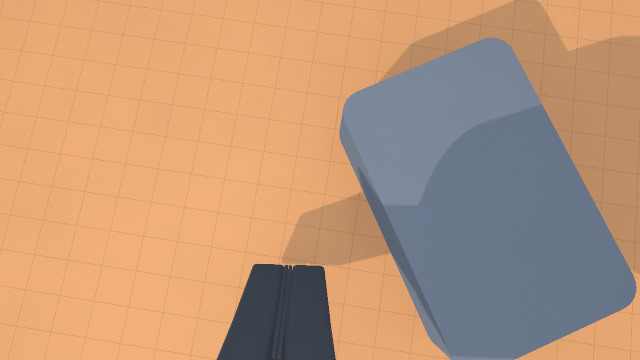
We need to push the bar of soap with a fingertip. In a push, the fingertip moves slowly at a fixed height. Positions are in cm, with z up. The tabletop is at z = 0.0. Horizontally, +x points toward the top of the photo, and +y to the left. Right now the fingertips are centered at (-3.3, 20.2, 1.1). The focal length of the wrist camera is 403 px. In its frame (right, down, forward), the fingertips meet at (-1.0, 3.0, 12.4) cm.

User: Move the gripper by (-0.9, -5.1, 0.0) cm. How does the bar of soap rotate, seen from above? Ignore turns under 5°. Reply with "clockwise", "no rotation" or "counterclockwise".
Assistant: counterclockwise

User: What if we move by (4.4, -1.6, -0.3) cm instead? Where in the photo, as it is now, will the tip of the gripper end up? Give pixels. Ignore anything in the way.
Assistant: (340, 140)

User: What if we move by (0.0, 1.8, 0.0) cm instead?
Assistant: (231, 278)
